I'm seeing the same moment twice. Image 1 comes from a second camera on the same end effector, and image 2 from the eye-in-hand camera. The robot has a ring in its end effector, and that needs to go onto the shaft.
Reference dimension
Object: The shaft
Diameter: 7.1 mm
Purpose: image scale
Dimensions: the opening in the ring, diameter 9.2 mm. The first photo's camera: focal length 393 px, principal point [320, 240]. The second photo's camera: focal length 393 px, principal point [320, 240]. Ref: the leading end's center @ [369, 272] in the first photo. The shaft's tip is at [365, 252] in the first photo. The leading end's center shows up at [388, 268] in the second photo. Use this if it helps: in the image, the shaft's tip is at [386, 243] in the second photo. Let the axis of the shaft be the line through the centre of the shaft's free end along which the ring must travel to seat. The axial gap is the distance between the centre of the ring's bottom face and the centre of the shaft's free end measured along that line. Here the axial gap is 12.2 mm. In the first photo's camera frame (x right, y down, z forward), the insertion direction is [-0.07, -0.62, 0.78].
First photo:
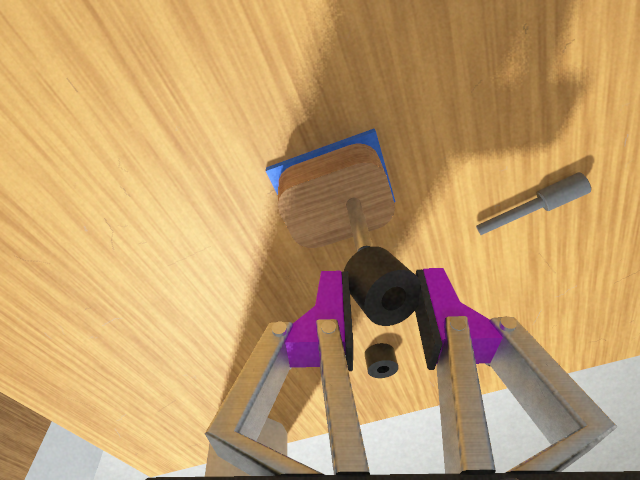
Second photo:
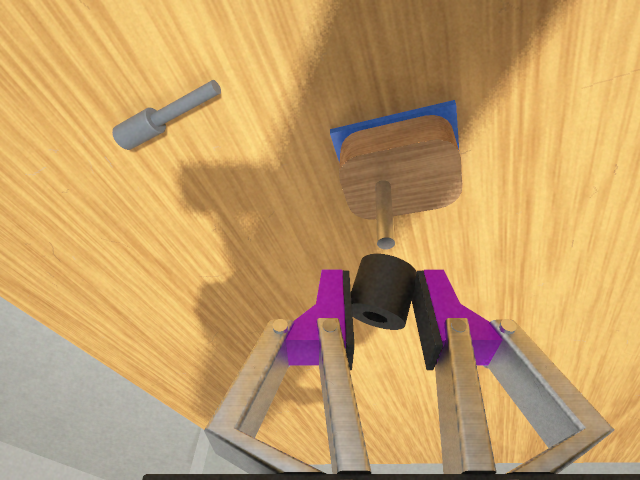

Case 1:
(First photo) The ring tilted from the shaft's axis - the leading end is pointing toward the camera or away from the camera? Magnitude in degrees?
Away, 11 degrees

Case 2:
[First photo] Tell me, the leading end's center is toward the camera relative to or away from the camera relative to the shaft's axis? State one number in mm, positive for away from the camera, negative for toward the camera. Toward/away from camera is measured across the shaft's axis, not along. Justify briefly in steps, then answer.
The first photo: leading end at [369, 272], shaft at [365, 252]
The second photo: leading end at [388, 268], shaft at [386, 243]
Let g be the gap along the axis, d the offset away from the first photo's camera, and s the offset to the right in the first photo
s ≈ -0.5 mm
In the first photo it looks 7.6 mm out along the axis: 0.67 g + 0.74 d = 7.6
In the second photo it looks 9.4 mm out along the axis: 0.74 g - 0.68 d + 0.04 s = 9.4
Solving: g = 12.1 mm, d = -0.7 mm
=> -0.7

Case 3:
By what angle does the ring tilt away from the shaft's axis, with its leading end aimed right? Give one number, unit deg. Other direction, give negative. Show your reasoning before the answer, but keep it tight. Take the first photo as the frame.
Leading end at [369, 272]
20 mm back along its center line: [393, 298]
If it were straight, that would be at [378, 312]
The difference has a component of 17.7 px right
At about 2.96 px/mm, that's 17.7 / 2.96 = 6.0 mm
Its tail end leans asin(6.0 / 20) = 17° that way, so its leading end points left
=> -17

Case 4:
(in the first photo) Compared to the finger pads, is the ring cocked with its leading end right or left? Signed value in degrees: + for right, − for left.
-19
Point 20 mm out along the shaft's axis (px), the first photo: [374, 287]
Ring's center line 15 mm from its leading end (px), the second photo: [378, 304]
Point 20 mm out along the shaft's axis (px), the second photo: [388, 283]
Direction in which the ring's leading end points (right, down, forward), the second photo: [0.32, -0.84, 0.45]
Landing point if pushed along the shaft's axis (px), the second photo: [387, 244]
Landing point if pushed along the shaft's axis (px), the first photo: [364, 251]
